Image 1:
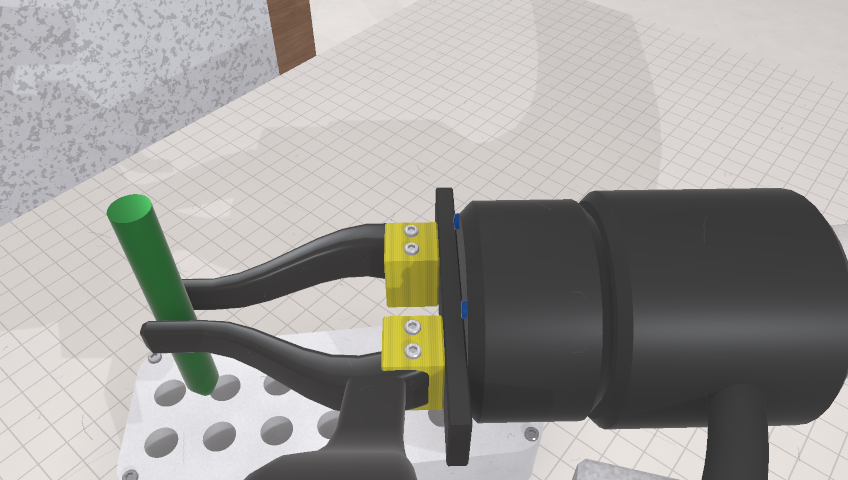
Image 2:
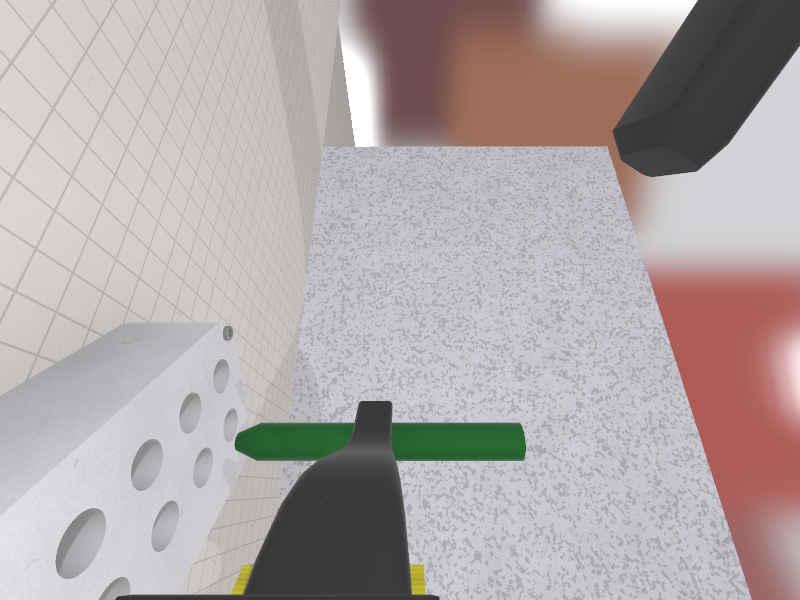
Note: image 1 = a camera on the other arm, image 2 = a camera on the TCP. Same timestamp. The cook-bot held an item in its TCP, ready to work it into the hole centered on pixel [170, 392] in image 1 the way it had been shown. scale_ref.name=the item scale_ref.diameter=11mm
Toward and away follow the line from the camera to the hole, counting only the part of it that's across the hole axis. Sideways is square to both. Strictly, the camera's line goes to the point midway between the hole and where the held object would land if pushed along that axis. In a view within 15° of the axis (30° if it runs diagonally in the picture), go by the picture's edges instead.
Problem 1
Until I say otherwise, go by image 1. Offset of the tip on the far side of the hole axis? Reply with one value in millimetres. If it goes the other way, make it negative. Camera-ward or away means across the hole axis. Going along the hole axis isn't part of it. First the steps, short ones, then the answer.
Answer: Image 1: tip at x=206, y=389, hole at x=170, y=392
Image 2: tip at x=238, y=441, hole at x=230, y=425
Let g be the gap along the axis, d the offset away from image 1's camera, and s the offset to the right in image 1
s ≈ 11.4 mm
In image 1 it looks -4.7 mm out along the axis: 0.6 g + 0.8 d - 0.03 s = -4.7
In image 2 it looks 2.7 mm out along the axis: 0.92 g + 0.36 d - 0.17 s = 2.7
Solving: g = 10.2 mm, d = -13.1 mm
Answer: -13.1
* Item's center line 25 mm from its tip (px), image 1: x=188, y=347
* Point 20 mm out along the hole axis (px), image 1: x=154, y=361
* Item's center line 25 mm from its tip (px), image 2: x=320, y=441
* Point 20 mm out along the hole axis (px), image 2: x=288, y=425
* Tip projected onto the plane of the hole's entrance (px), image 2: x=205, y=441
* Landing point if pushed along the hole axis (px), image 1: x=213, y=404
